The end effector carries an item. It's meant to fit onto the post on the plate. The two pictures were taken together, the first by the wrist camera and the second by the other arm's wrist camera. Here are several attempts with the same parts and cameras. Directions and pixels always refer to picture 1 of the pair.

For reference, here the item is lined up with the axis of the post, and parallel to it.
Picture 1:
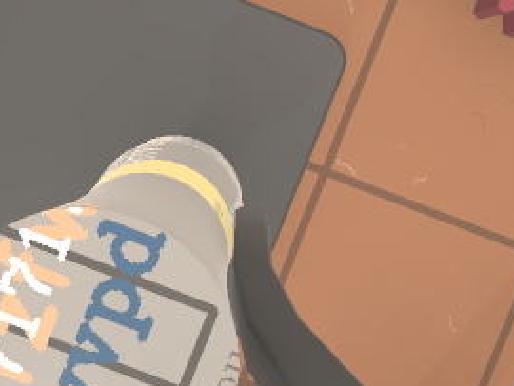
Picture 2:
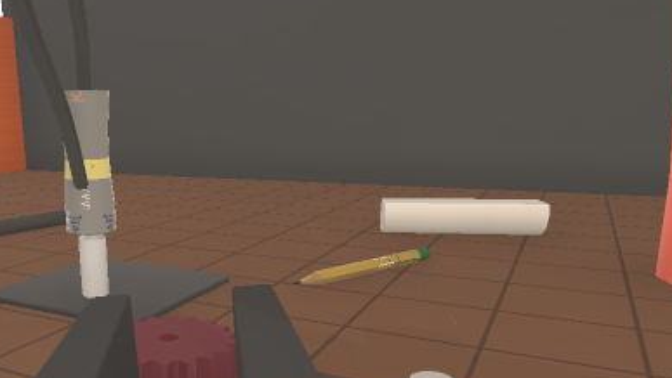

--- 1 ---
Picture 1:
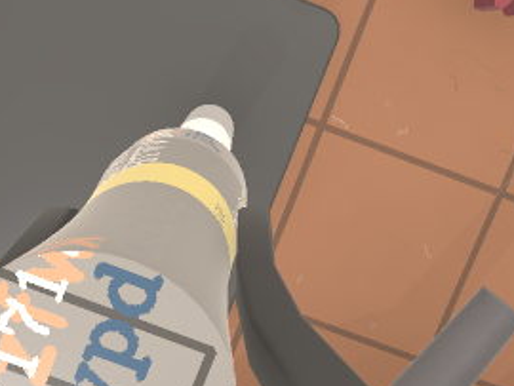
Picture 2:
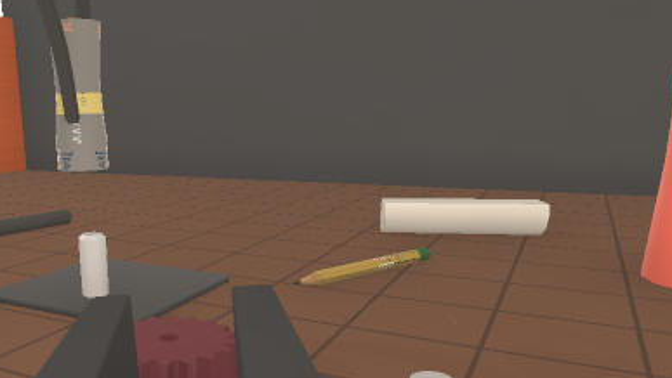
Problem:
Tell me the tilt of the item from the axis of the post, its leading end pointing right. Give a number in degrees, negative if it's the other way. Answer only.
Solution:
1

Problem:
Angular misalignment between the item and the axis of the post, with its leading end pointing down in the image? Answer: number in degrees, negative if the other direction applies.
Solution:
0

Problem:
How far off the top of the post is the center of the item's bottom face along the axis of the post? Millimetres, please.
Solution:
29 mm

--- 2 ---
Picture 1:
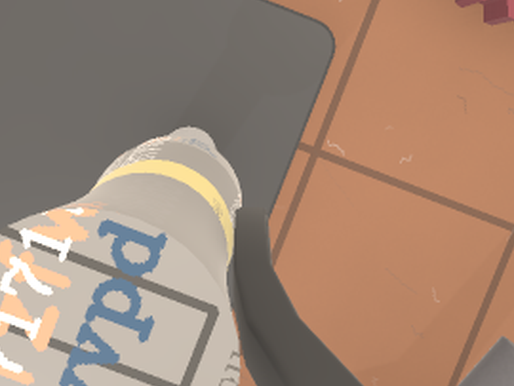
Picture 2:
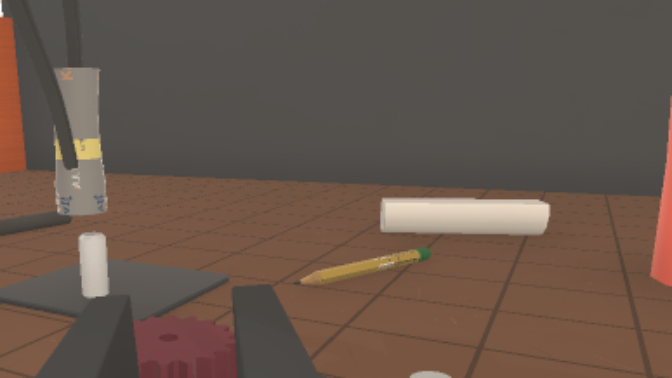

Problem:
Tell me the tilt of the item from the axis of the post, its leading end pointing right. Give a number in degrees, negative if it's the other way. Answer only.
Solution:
0

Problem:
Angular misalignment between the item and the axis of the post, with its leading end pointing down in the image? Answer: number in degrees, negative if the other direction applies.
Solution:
0

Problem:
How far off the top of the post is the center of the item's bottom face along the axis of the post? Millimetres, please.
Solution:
10 mm
